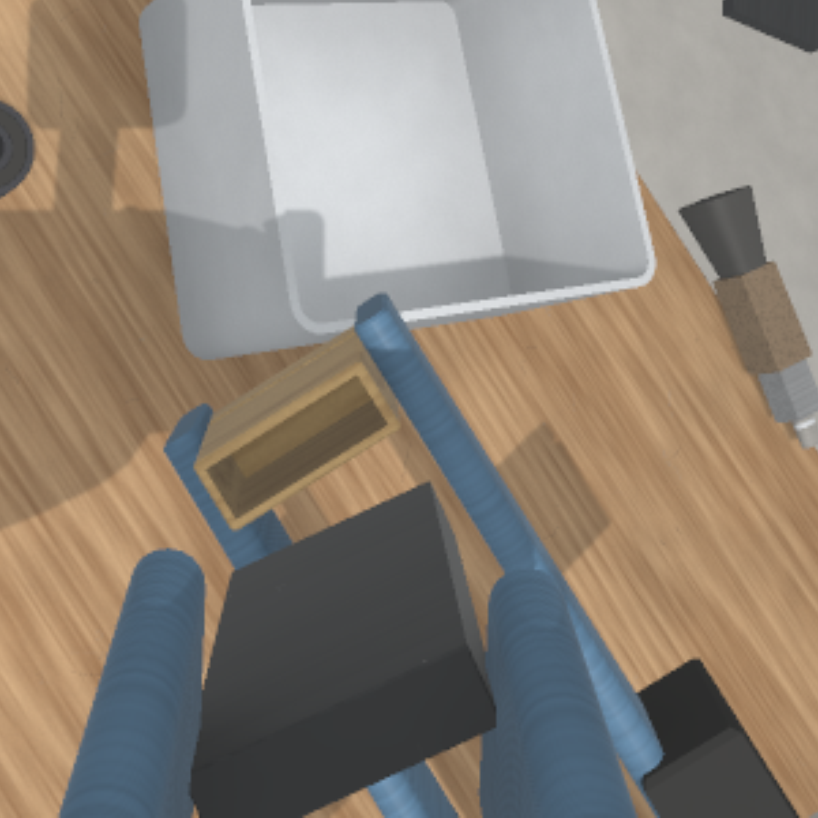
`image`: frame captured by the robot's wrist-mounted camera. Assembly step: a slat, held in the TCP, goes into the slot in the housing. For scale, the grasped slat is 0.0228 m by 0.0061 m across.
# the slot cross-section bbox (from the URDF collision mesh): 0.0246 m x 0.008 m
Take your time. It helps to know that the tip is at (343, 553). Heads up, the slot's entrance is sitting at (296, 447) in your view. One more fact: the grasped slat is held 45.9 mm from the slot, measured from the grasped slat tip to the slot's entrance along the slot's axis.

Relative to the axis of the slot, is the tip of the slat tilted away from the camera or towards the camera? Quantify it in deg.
3° away

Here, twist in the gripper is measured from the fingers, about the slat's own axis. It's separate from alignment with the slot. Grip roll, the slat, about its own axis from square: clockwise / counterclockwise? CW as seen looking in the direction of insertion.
counterclockwise

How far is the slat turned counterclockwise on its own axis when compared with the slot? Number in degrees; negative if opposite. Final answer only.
-7

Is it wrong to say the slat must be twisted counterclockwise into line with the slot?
No

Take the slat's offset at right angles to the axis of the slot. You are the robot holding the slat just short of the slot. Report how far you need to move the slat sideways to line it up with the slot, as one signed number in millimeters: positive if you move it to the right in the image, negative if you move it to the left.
-6.3 mm

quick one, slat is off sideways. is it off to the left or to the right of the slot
to the right

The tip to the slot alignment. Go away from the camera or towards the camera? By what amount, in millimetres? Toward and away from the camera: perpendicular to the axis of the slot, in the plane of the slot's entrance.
2.8 mm away

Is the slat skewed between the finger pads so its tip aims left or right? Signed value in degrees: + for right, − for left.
+1
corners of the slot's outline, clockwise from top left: (205, 469), (357, 374), (388, 424), (236, 519)
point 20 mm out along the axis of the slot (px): (290, 494)
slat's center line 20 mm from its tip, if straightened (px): (342, 634)
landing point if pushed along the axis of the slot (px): (344, 430)
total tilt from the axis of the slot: 3°
